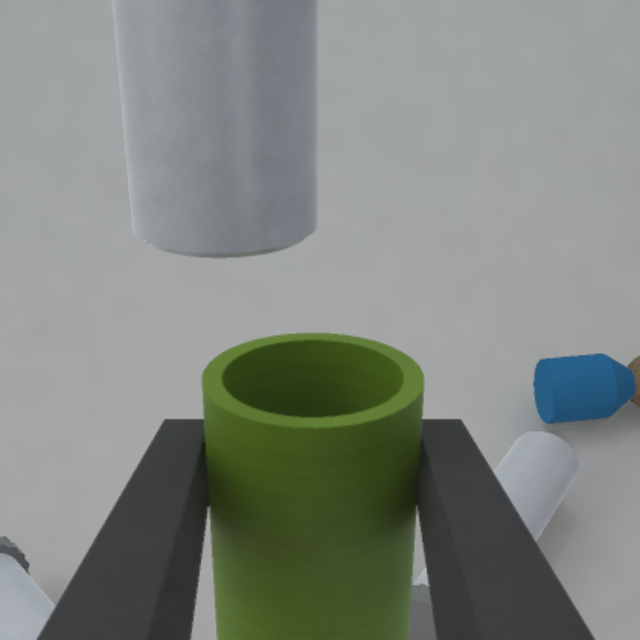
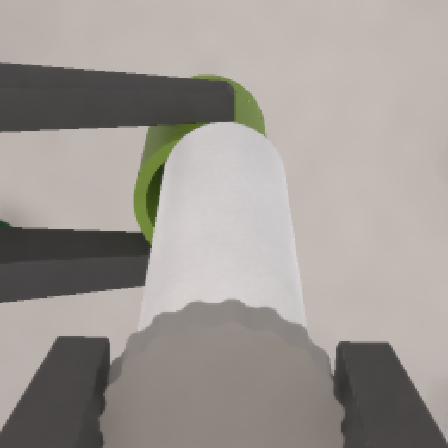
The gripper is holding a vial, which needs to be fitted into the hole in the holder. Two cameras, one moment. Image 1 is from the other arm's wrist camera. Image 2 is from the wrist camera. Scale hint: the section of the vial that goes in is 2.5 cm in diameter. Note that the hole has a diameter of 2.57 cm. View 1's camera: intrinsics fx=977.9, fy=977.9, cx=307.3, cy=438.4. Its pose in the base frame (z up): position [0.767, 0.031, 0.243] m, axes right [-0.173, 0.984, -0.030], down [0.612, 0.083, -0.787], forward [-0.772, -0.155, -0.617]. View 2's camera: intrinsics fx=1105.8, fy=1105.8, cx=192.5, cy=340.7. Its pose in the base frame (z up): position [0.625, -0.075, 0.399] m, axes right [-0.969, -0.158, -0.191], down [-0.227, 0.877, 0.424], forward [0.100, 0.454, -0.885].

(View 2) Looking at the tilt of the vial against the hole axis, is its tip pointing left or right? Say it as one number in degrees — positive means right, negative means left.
0.0
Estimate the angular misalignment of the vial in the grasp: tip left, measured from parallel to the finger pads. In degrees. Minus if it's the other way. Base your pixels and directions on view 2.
0.0
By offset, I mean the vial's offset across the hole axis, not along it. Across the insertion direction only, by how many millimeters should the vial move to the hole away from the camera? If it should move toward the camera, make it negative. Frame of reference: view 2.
+12 mm
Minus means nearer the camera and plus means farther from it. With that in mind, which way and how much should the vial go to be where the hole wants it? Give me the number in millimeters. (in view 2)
+12 mm
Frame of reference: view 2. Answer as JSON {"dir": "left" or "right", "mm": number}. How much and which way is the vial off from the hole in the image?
{"dir": "right", "mm": 4}
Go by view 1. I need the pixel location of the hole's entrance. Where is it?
[312, 375]
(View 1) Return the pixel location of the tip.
[226, 231]
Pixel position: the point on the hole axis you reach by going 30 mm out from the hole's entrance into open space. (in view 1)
[313, 160]
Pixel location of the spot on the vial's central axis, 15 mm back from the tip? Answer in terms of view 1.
[221, 117]
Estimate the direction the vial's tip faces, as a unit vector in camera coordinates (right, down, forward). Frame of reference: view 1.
[0.00, 0.88, 0.48]
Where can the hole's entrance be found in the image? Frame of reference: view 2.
[203, 202]
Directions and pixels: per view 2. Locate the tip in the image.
[224, 180]
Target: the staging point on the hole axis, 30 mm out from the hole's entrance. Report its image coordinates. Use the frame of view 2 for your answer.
[199, 254]
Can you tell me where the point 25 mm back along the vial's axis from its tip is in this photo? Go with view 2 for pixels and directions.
[223, 224]
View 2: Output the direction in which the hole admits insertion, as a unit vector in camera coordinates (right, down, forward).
[0.03, -0.46, 0.89]
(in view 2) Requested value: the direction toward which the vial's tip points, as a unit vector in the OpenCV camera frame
[0.03, -0.46, 0.89]
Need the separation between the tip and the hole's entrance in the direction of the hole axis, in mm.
19
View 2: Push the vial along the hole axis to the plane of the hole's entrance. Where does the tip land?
[224, 151]
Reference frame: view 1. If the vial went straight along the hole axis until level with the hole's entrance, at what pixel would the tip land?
[231, 361]
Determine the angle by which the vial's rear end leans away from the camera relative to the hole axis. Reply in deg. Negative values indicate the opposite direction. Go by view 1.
0.0
